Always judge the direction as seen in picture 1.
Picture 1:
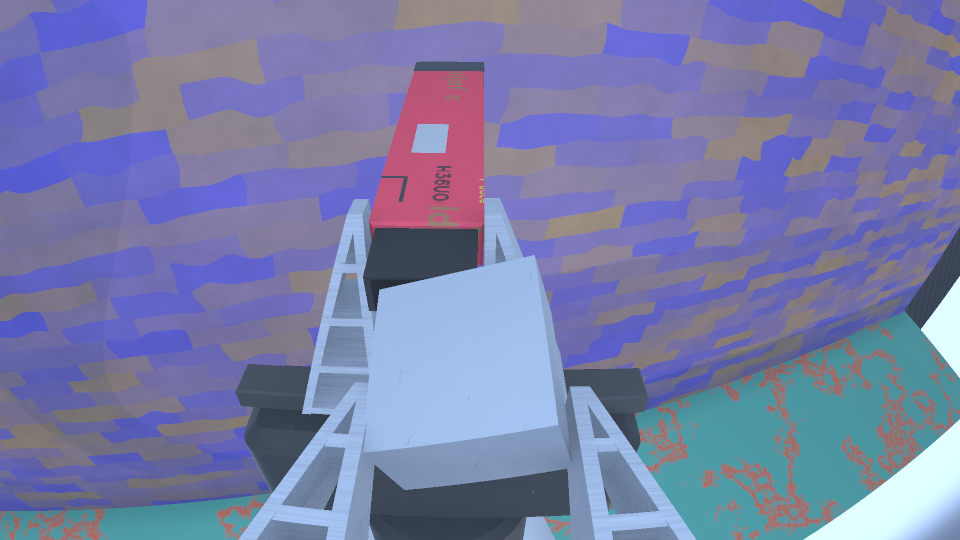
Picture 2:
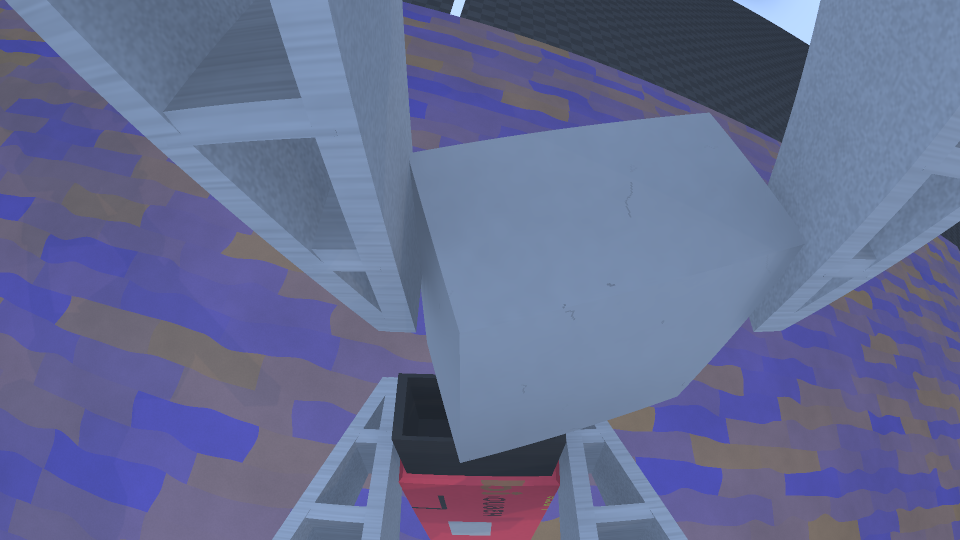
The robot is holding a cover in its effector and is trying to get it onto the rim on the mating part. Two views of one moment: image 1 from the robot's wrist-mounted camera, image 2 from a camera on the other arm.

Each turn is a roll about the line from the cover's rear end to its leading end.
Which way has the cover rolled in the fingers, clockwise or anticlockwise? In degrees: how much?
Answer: Anticlockwise, 17 degrees
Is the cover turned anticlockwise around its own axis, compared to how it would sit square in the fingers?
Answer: Yes
